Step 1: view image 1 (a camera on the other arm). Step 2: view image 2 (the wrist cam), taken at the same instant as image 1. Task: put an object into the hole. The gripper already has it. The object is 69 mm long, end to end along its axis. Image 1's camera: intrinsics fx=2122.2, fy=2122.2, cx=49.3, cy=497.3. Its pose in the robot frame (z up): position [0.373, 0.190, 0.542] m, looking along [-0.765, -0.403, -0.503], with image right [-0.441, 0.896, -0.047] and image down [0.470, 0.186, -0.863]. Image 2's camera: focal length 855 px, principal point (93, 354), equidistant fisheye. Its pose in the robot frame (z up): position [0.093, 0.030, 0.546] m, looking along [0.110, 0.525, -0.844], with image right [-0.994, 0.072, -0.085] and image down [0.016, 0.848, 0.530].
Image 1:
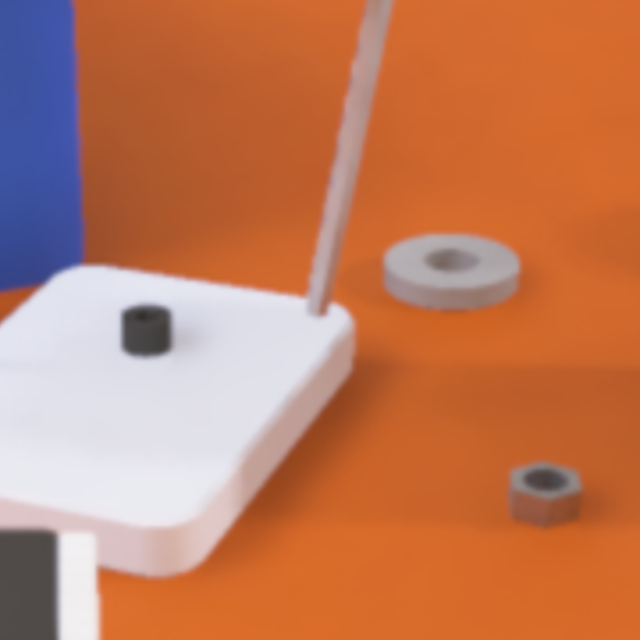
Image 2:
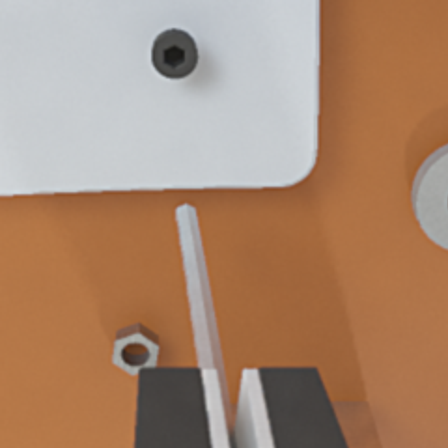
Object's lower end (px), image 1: (316, 313)
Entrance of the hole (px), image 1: (146, 315)
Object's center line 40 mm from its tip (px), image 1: (367, 63)
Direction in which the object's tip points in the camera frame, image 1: [-0.12, 0.86, 0.50]
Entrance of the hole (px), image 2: (174, 56)
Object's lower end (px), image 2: (185, 212)
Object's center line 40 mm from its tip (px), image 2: (208, 354)
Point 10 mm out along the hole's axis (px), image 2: (174, 69)
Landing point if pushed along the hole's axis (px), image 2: (185, 203)
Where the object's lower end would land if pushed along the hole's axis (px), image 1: (315, 340)

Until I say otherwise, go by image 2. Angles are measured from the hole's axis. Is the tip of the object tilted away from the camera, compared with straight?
No

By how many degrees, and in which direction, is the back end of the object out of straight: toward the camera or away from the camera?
9°, away from the camera

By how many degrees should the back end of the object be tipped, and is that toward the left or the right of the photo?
4°, toward the left.

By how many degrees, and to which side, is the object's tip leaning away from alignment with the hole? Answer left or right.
4 degrees, left

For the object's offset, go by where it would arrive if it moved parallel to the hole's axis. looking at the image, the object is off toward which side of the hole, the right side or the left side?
the right side

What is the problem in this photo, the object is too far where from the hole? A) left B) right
B

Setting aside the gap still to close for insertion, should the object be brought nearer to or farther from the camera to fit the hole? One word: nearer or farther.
nearer

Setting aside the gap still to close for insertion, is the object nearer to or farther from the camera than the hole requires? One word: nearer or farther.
farther
